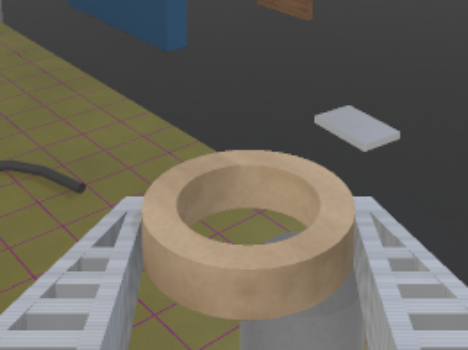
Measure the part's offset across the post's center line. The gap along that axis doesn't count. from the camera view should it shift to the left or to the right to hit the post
to the right

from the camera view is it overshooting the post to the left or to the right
to the left

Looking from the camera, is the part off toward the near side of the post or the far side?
Near side

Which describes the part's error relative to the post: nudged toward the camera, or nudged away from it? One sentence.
It's nudged toward the camera.
